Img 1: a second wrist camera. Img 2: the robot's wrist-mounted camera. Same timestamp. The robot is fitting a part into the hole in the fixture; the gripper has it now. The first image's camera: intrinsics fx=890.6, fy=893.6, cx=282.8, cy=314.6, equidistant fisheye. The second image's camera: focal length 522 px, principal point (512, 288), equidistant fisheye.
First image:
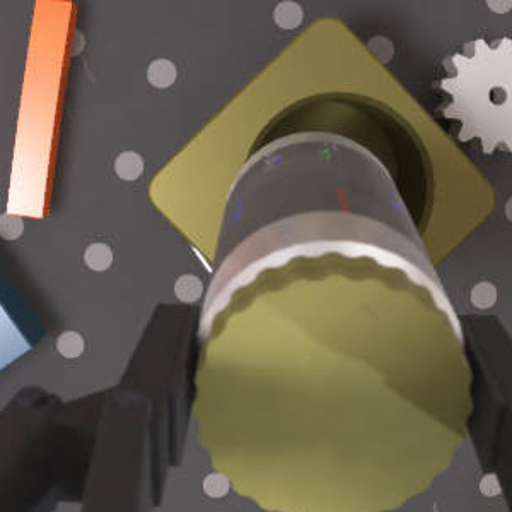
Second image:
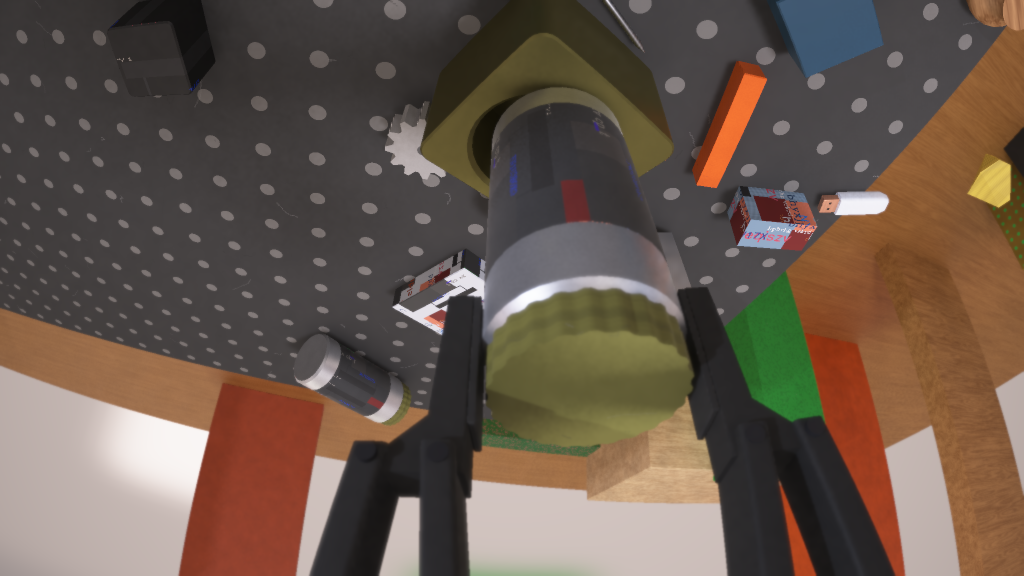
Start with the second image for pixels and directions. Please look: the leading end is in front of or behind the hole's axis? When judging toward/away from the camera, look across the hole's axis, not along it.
In front

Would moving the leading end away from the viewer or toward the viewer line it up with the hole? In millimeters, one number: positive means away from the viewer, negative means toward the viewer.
8

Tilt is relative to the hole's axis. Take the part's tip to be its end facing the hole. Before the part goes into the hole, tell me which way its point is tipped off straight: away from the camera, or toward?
Away

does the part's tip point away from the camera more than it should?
yes

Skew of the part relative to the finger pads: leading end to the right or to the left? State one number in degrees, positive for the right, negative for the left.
0

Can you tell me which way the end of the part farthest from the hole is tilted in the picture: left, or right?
Right

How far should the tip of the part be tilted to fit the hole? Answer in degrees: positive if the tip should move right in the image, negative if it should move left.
+3°

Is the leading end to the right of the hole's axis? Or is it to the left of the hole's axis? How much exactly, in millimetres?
Right, 8 mm

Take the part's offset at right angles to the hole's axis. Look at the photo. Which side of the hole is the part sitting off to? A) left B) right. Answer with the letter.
B
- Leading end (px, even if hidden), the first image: (313, 216)
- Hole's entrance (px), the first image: (339, 189)
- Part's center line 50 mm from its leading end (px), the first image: (319, 275)
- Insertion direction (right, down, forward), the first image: [-0.06, -0.22, 0.97]
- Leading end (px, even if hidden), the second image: (557, 144)
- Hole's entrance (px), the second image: (537, 152)
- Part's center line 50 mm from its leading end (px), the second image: (568, 220)
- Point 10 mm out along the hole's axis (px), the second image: (537, 168)
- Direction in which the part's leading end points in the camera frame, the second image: [0.00, -0.71, 0.71]
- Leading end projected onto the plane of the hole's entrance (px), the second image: (557, 137)
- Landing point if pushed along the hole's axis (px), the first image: (311, 214)

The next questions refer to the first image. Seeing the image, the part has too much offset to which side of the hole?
The left

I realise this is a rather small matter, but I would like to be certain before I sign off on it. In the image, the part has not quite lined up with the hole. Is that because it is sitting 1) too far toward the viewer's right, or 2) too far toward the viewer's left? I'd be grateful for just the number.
2

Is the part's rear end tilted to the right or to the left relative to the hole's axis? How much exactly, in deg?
Left, 3°

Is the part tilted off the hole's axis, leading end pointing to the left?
No
